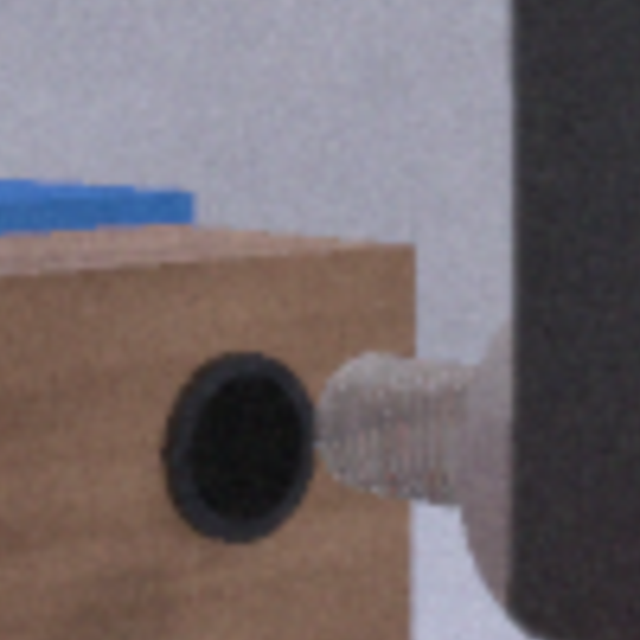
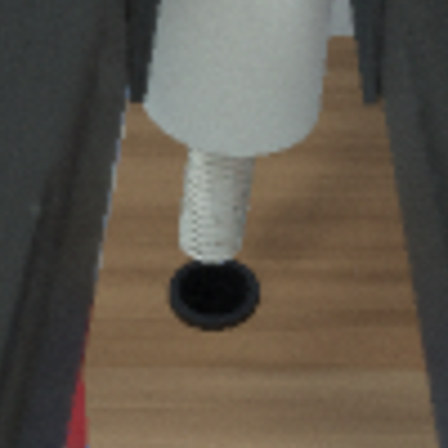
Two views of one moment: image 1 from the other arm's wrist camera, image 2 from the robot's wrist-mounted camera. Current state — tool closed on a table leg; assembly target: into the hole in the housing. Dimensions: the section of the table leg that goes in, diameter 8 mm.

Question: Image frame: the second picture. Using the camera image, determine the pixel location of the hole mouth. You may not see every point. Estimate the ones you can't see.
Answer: (214, 288)
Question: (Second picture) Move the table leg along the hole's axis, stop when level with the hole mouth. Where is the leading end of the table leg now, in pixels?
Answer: (210, 305)
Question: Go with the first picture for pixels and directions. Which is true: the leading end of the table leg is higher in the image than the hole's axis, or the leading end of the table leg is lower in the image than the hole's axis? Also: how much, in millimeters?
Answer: 2.7 mm higher
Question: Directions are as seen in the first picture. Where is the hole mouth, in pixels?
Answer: (247, 448)
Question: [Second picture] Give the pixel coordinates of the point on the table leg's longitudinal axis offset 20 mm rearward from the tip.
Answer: (229, 105)
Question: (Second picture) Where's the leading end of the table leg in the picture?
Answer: (210, 239)
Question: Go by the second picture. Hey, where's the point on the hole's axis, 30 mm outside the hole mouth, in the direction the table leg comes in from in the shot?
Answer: (212, 88)
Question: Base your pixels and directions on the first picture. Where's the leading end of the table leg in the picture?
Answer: (367, 422)
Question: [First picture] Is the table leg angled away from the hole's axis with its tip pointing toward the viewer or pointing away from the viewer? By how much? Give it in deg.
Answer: 7° away
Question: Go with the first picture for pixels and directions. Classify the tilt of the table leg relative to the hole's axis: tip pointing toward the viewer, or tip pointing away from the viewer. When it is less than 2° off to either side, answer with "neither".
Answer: Away
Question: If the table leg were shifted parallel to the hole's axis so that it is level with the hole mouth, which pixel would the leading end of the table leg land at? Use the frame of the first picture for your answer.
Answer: (251, 403)
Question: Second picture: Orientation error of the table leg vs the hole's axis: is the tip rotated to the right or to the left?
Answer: Left
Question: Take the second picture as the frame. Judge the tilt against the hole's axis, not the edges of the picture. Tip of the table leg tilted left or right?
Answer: Left
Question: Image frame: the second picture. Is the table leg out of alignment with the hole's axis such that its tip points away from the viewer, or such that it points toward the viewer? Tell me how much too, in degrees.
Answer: 2° away
